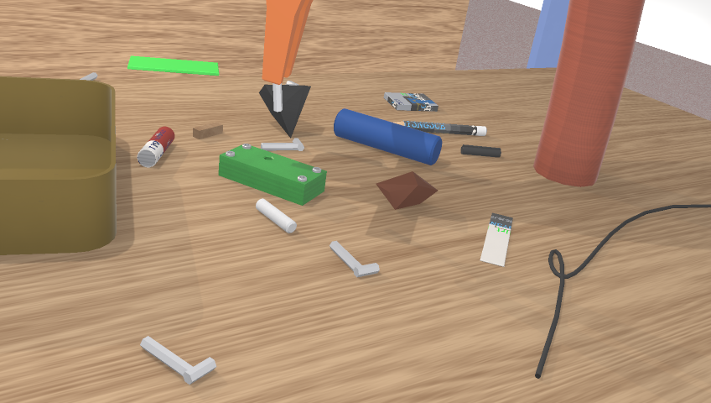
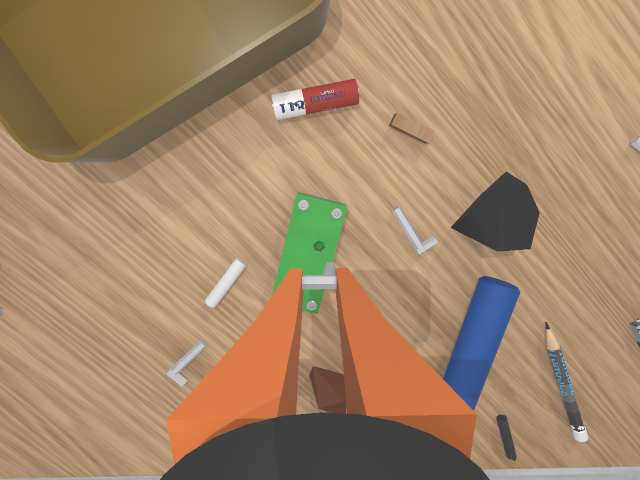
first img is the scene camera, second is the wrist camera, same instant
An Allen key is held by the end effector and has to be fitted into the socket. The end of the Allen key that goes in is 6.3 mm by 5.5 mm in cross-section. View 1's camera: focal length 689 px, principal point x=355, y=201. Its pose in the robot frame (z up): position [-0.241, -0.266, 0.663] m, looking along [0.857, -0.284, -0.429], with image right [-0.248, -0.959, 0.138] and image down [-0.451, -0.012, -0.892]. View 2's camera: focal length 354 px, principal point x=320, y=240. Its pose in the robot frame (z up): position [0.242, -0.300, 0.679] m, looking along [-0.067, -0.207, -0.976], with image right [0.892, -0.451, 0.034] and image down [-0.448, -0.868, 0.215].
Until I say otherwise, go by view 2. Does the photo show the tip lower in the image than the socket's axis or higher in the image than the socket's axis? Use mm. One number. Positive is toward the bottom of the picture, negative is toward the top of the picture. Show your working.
Tip at x=330, y=267, socket at x=319, y=246
Gap along the axis ≈ 35.7 mm
Pushed straight in, it lands at x=326, y=250
Its miss has a component of 4.0 px toward the bottom of the picture
Scale that way ≈ 1.57 px/mm
Offset = 4.0 / 1.57 = 2.5 mm
=> 2.5

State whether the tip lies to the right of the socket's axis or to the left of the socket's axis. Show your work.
Tip at x=330, y=267, socket at x=319, y=246
Gap along the axis ≈ 35.7 mm
Pushed straight in, it lands at x=326, y=250
Its miss has a component of 7.5 px to the right
Scale that way ≈ 1.61 px/mm
Offset = 7.5 / 1.61 = 4.7 mm
=> Right

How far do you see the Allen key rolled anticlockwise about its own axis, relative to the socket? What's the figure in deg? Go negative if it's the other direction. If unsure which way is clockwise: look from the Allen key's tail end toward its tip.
16

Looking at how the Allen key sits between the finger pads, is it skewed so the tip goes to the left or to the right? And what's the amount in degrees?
Right, 3 degrees

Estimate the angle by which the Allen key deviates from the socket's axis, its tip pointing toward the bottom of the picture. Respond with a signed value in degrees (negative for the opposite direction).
6

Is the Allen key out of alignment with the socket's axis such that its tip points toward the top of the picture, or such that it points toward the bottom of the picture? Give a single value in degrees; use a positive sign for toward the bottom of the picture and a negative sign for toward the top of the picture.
6

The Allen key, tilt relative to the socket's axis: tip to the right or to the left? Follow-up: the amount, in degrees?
Right, 5 degrees
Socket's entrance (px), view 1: x=268, y=157
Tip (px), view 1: x=278, y=110
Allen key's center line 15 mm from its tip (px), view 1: x=277, y=90
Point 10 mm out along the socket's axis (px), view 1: x=269, y=145
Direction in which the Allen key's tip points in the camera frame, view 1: [-0.02, 0.88, 0.48]
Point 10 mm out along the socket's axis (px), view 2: x=319, y=250
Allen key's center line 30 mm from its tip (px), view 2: x=329, y=280
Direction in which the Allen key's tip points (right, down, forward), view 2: [0.04, -0.11, 0.99]
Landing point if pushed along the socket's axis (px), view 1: x=273, y=156
